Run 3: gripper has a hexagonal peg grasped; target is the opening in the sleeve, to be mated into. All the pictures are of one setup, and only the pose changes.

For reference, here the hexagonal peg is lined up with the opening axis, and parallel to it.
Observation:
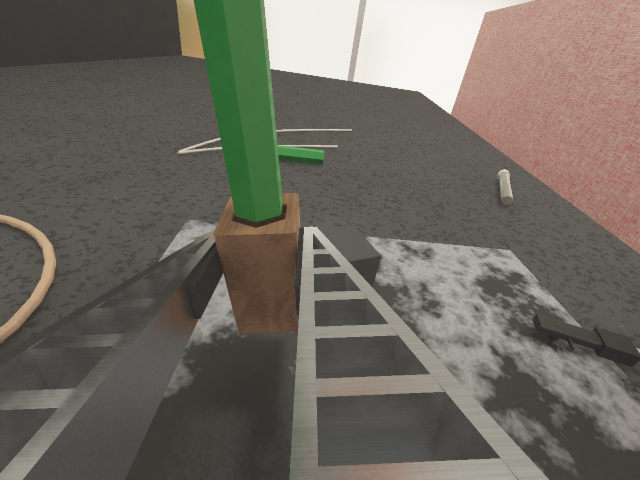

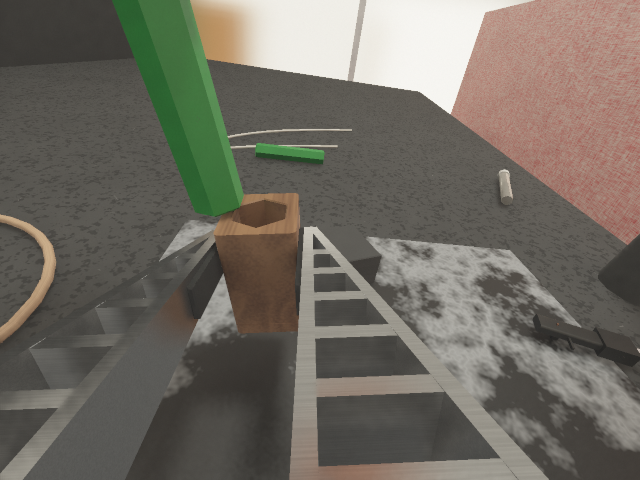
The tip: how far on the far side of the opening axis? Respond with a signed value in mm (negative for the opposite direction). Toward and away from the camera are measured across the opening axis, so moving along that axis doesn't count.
5
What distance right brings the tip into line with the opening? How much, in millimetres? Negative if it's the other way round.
13
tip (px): (221, 205)
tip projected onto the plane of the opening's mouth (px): (222, 210)
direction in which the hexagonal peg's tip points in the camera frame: [0.11, 0.81, 0.57]

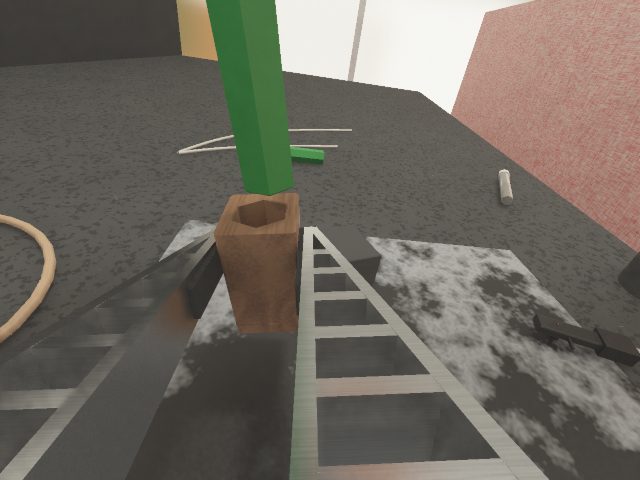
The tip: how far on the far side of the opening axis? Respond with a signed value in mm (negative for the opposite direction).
-3
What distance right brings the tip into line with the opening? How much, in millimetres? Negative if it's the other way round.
-5
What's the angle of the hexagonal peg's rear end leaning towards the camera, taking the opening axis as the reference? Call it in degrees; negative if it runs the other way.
1
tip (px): (270, 185)
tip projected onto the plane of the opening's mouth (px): (273, 213)
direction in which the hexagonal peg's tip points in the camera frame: [0.04, 0.81, 0.58]

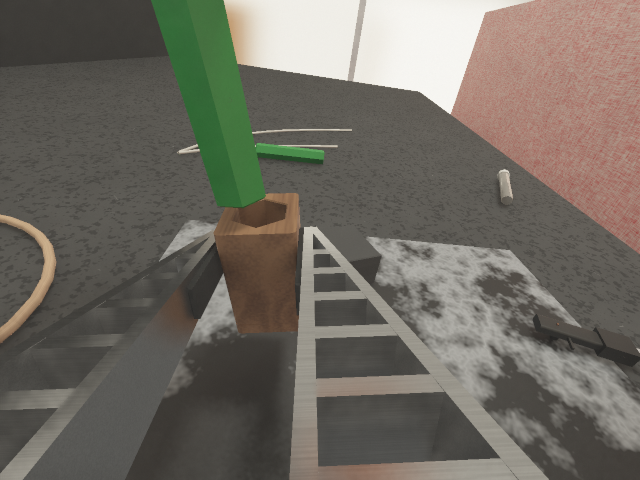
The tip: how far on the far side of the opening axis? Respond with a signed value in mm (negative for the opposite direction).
-2
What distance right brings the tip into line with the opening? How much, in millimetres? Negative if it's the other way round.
5
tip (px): (242, 197)
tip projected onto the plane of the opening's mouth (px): (245, 216)
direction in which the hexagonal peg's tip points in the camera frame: [0.09, 0.82, 0.57]

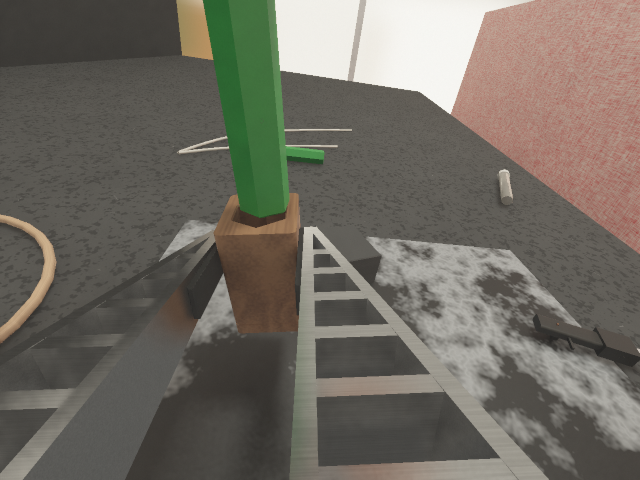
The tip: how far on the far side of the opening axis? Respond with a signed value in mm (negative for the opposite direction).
0
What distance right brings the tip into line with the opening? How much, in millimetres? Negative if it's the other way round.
-2
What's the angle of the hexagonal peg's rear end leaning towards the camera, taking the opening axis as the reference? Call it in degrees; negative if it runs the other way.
1
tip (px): (265, 206)
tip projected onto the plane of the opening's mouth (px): (266, 210)
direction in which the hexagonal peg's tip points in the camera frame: [0.01, 0.82, 0.57]
